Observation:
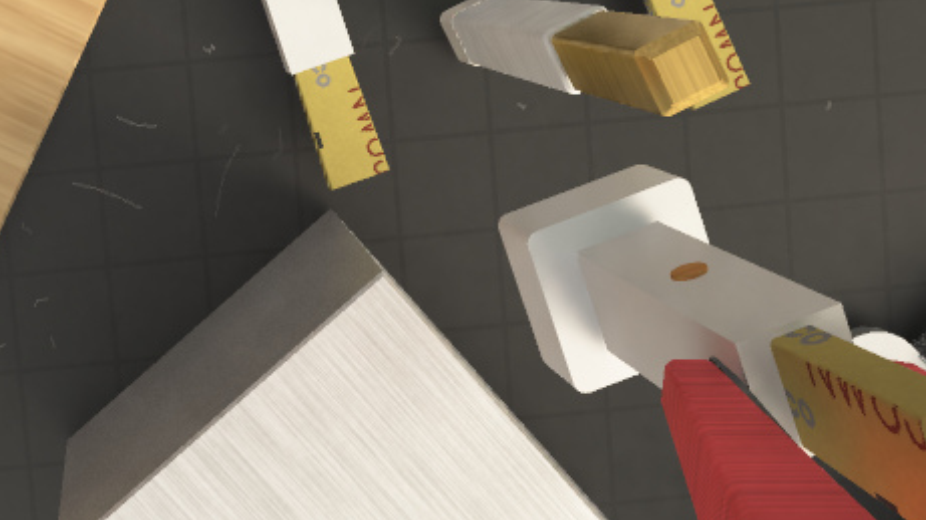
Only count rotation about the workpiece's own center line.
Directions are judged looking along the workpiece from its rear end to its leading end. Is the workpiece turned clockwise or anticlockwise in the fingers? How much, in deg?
Anticlockwise, 20°
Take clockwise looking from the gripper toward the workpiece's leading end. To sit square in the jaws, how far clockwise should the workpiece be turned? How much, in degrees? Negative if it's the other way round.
20
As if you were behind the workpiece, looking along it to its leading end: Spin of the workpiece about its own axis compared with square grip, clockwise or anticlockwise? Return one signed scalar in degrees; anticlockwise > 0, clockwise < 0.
20
